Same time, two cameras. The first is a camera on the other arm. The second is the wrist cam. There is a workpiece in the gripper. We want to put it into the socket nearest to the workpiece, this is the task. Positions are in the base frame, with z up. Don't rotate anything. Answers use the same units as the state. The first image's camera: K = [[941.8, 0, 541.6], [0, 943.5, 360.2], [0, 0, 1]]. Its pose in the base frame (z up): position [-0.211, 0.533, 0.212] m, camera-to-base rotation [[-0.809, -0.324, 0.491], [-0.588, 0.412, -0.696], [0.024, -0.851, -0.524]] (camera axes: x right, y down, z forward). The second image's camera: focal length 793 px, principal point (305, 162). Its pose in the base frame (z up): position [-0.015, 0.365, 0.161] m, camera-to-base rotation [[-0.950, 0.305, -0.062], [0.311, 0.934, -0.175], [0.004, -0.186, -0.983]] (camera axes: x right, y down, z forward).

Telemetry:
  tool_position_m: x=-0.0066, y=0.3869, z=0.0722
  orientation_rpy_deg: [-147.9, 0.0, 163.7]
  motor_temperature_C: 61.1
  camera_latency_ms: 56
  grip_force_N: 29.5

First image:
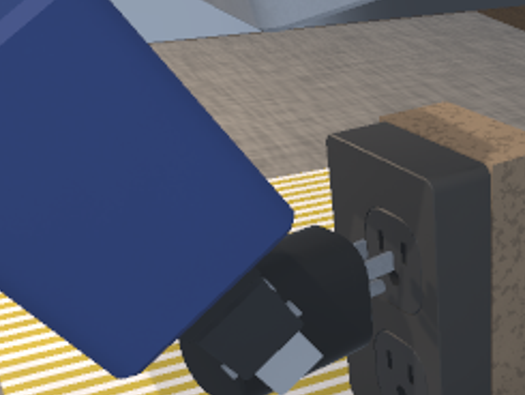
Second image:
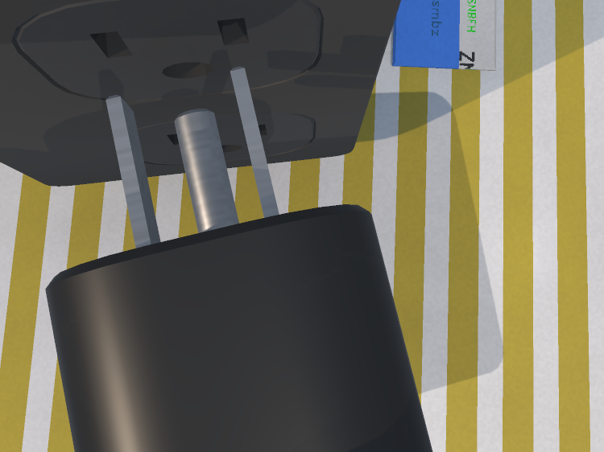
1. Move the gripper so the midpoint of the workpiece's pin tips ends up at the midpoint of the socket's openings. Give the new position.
x=-0.0076, y=0.3819, z=0.0732
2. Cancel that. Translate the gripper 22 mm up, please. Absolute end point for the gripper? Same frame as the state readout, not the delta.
x=-0.0066, y=0.3869, z=0.0942
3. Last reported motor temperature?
61.1 C
